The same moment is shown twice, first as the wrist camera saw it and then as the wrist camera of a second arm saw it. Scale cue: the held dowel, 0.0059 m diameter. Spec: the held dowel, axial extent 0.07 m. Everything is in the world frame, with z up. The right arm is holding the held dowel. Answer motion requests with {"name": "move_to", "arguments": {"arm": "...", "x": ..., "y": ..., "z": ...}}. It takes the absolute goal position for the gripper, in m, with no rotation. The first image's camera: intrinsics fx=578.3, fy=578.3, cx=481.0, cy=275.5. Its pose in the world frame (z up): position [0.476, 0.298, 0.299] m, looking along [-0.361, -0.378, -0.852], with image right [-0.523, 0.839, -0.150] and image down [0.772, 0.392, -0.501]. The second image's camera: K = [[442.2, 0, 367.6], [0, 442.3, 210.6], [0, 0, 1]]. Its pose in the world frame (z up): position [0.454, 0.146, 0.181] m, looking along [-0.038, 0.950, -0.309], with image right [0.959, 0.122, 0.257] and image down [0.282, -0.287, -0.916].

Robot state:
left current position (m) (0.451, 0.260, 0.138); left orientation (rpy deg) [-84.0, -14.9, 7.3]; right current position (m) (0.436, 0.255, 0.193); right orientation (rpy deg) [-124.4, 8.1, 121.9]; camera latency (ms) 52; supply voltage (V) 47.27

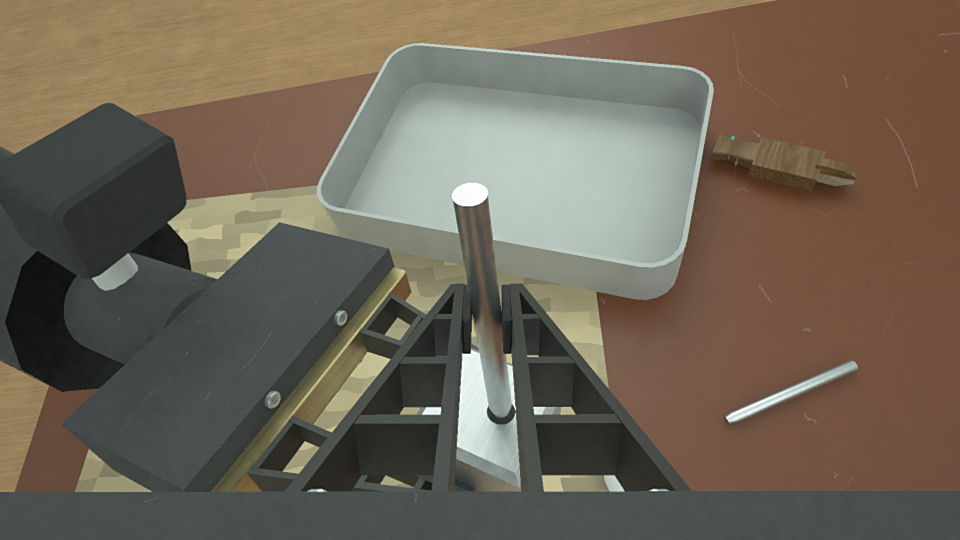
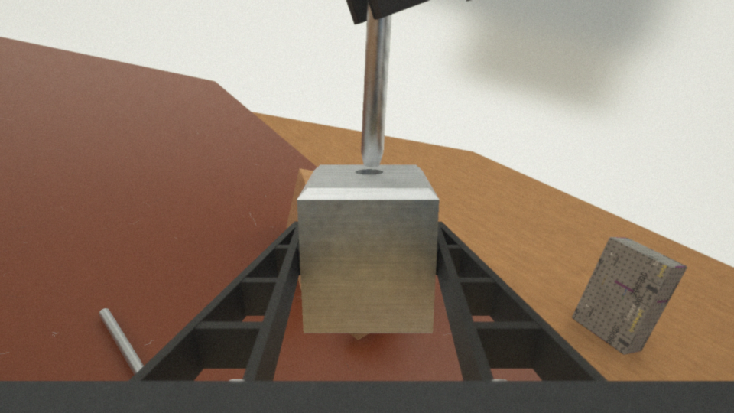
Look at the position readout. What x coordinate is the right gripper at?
0.436 m

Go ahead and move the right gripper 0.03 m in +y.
{"name": "move_to", "arguments": {"arm": "right", "x": 0.436, "y": 0.285, "z": 0.193}}
